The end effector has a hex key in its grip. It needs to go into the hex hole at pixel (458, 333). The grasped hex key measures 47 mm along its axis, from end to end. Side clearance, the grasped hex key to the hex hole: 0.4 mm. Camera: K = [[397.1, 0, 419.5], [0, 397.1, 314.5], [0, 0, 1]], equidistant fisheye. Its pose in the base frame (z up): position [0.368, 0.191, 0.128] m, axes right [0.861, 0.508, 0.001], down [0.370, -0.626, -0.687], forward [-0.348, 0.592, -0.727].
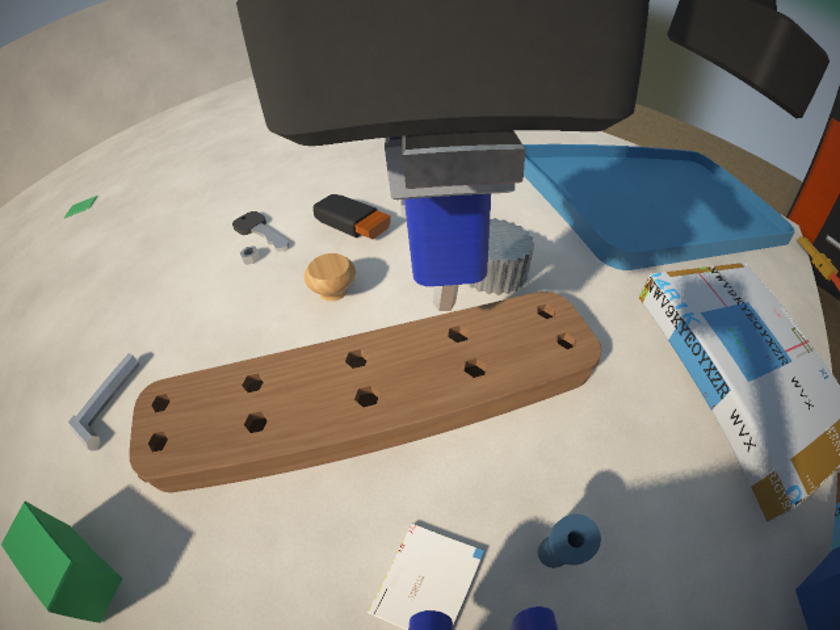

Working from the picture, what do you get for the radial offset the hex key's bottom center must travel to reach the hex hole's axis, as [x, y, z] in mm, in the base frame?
[5.3, 3.4, 0.0]

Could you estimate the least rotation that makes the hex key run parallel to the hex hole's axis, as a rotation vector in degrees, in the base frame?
[-5, -6, 0]

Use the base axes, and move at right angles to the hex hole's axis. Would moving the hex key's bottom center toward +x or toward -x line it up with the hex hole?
+x

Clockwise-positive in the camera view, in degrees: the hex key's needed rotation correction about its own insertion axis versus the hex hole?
-16°

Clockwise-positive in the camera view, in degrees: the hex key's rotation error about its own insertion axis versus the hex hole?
16°

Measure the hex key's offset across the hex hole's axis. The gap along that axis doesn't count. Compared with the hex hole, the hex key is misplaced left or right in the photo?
Left

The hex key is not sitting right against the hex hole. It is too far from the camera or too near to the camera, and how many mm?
Too near to the camera, by 1.0 mm.

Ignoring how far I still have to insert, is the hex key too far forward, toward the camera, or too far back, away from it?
It's too far forward.

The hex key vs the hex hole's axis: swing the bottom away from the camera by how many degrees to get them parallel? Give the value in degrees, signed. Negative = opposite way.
-7
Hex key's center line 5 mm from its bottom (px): [445, 294]
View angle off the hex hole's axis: 41 degrees
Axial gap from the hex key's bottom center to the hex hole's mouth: 1.63 cm
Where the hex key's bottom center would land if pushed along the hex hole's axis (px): [442, 334]
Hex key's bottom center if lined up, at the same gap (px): [461, 303]
